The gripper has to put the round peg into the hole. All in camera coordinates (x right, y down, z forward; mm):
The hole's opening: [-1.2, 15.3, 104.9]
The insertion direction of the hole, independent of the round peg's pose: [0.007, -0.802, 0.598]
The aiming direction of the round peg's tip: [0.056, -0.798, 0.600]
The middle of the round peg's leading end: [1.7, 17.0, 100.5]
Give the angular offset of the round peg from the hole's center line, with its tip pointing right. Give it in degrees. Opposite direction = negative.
2.8
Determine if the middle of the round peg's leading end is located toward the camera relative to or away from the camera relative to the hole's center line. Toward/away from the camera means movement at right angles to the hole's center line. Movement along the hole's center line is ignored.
toward
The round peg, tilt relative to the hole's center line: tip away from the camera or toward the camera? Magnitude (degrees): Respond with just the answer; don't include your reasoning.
away, 0.2°
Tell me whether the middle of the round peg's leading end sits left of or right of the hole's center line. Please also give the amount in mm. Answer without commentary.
right, 2.9 mm
